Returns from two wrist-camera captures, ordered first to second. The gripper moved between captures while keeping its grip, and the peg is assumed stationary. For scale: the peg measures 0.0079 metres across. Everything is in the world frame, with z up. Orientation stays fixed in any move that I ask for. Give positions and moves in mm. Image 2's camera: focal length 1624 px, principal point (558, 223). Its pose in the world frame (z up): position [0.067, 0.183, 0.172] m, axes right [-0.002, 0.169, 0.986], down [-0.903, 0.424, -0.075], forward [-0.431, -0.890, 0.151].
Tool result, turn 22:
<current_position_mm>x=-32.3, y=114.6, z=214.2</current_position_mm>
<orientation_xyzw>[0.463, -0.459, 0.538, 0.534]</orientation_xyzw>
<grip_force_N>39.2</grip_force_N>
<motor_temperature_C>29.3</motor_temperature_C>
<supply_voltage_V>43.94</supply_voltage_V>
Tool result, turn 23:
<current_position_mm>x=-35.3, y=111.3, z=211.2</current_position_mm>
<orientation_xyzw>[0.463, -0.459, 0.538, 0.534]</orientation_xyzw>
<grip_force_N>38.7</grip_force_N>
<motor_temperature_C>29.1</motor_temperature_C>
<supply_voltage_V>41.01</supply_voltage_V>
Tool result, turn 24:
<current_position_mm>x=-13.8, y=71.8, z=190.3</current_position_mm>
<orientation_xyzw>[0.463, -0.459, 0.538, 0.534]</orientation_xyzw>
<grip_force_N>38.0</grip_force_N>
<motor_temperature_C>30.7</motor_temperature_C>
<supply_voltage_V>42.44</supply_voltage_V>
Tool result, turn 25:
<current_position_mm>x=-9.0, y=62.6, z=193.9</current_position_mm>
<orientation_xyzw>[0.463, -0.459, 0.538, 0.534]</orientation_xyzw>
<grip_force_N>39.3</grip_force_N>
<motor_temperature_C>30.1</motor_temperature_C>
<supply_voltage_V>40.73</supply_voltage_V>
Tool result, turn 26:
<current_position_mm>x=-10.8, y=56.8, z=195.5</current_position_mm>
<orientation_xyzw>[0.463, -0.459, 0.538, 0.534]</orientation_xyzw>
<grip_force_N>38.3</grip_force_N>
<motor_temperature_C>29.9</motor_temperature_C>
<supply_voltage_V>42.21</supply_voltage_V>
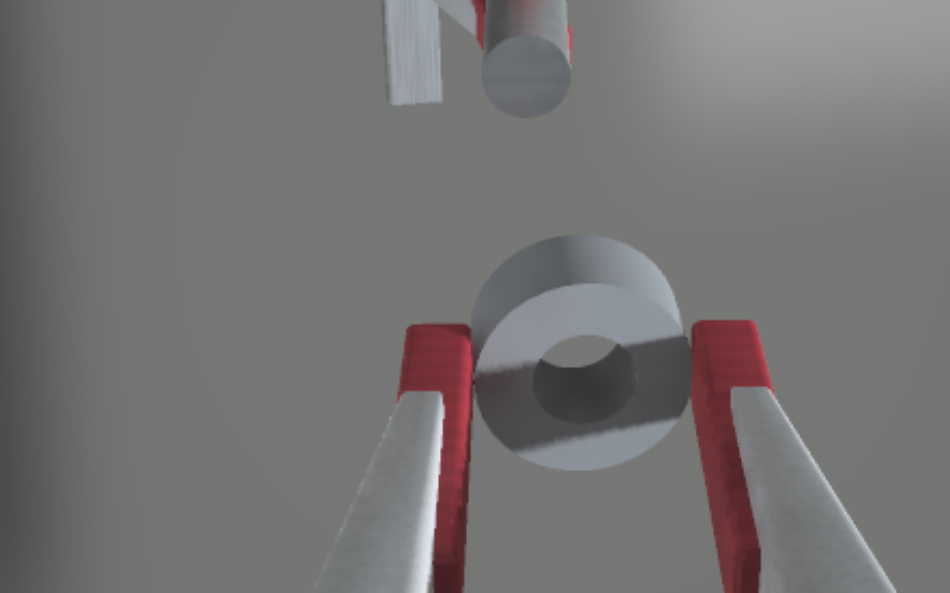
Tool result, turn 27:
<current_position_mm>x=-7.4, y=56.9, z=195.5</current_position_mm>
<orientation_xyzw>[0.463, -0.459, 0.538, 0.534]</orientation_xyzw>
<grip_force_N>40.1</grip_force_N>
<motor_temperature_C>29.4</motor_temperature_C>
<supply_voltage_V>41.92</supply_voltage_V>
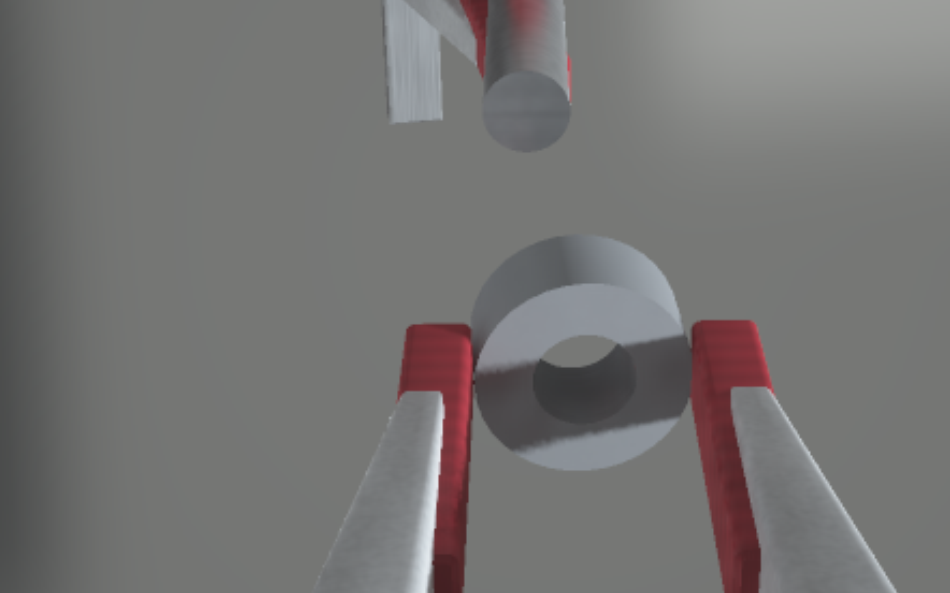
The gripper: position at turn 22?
x=-32.3, y=114.6, z=214.2
